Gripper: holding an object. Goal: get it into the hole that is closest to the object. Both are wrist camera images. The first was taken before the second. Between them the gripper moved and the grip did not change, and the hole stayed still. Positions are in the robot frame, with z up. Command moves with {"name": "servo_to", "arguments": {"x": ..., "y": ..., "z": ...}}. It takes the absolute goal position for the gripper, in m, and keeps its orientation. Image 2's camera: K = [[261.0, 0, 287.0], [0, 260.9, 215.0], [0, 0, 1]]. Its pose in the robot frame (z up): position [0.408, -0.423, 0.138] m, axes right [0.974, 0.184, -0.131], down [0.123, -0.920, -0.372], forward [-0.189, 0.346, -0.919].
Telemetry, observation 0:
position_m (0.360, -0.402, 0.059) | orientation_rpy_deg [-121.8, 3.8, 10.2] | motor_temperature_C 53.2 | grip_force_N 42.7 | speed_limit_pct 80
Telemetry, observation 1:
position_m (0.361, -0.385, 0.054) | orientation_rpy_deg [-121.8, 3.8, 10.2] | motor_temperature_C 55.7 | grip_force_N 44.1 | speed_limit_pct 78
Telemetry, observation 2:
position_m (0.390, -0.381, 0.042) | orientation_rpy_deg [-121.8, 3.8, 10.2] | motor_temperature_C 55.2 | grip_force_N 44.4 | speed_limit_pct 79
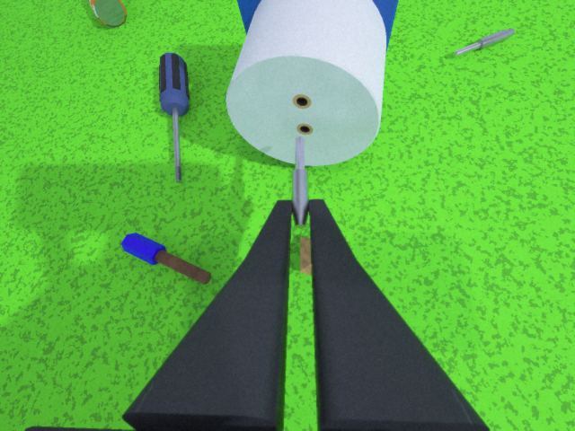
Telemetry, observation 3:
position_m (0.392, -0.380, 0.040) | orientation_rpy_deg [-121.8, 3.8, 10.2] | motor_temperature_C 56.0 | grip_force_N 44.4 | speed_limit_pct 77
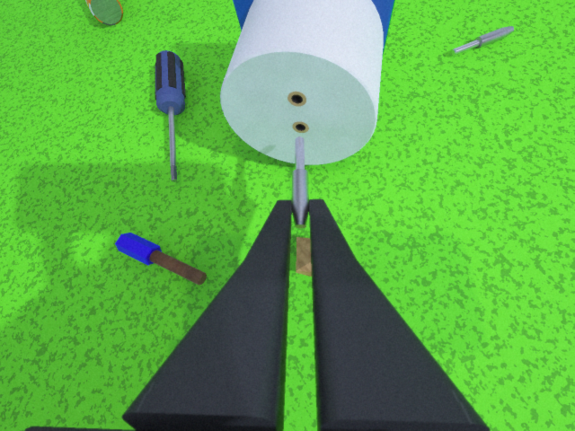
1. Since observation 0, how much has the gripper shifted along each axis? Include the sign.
(0.032, 0.022, -0.019)

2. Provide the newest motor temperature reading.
56.0 C

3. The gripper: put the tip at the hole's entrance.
{"name": "servo_to", "arguments": {"x": 0.391, "y": -0.374, "z": 0.040}}
